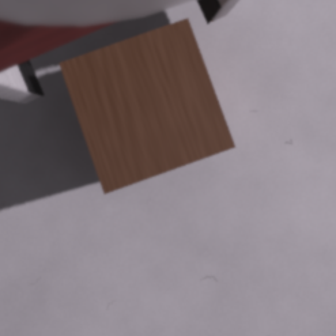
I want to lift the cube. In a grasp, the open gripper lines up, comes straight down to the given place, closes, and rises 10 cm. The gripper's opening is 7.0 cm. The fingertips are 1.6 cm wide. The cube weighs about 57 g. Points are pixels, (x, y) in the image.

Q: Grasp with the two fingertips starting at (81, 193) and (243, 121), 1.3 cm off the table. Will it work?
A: Yes
